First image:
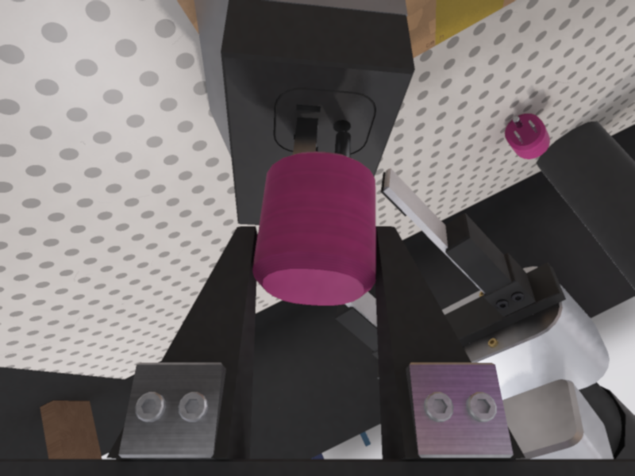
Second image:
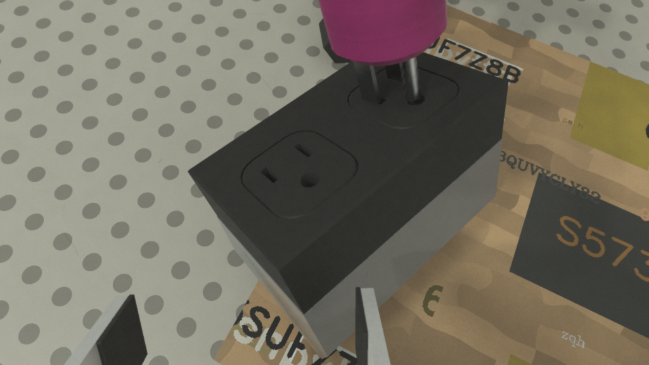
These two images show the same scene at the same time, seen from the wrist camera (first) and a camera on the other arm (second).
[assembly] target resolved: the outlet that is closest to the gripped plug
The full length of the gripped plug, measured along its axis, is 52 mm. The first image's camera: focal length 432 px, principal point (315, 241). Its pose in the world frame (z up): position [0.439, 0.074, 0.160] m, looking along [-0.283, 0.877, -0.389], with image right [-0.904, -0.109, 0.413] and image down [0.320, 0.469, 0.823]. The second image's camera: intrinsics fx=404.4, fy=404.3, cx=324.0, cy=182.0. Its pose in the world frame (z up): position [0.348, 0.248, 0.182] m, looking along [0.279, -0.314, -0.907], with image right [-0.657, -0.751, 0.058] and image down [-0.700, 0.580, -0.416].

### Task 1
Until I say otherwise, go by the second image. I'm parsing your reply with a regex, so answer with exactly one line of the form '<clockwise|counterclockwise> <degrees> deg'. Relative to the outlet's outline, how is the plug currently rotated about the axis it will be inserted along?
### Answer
counterclockwise 6 deg
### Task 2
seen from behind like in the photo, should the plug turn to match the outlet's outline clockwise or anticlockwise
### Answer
clockwise
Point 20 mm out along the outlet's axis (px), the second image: (395, 34)
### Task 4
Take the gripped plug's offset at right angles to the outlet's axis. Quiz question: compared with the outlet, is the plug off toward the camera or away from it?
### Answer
Toward it
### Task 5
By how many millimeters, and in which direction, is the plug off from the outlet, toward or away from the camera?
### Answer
2.1 mm toward the camera
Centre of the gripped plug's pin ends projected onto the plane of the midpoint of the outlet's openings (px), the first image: (324, 130)
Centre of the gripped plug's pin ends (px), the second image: (397, 93)
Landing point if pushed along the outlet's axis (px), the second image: (397, 97)
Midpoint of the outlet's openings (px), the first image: (323, 124)
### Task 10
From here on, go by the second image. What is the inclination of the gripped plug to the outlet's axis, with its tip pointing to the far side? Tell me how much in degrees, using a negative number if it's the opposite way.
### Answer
-3
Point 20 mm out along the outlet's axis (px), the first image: (323, 177)
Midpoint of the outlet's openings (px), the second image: (401, 93)
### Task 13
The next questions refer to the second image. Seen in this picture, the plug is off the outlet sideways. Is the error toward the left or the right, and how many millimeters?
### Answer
Toward the left, 1.2 mm
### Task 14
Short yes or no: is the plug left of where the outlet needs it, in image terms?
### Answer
Yes
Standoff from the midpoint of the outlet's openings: 1.6 mm
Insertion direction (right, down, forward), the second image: [0.22, 0.67, 0.71]
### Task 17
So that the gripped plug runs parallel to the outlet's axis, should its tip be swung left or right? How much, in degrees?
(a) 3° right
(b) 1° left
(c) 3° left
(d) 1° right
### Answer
c
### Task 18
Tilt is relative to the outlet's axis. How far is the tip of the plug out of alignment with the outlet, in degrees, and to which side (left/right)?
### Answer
3 degrees, right
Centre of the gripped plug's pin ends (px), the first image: (324, 134)
